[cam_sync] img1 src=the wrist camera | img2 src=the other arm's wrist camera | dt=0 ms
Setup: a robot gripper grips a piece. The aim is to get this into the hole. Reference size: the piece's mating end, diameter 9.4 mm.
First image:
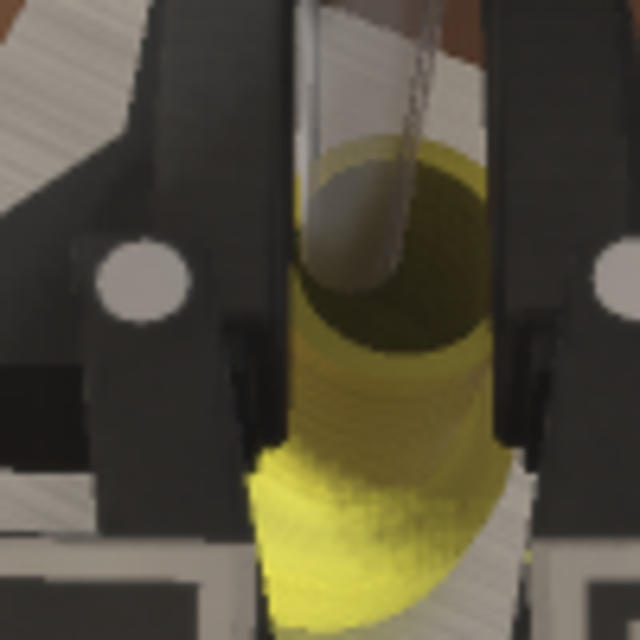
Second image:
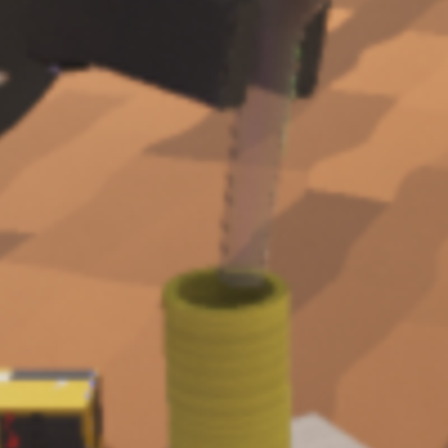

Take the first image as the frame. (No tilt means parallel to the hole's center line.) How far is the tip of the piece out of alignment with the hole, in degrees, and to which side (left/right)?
6 degrees, right
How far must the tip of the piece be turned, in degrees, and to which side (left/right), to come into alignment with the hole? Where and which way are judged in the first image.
6 degrees, left
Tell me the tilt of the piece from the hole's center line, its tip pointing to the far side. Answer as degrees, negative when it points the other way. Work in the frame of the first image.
-5
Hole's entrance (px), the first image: (400, 255)
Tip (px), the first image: (349, 248)
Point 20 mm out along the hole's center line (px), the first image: (443, 142)
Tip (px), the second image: (240, 278)
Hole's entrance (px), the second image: (225, 289)
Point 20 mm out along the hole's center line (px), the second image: (221, 168)
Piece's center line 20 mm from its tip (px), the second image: (255, 159)
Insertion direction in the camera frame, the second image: [-0.01, 0.92, 0.39]
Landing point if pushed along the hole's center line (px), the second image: (240, 281)
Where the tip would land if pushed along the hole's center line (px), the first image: (348, 251)
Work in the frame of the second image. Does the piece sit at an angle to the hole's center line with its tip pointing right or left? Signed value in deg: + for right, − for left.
-8
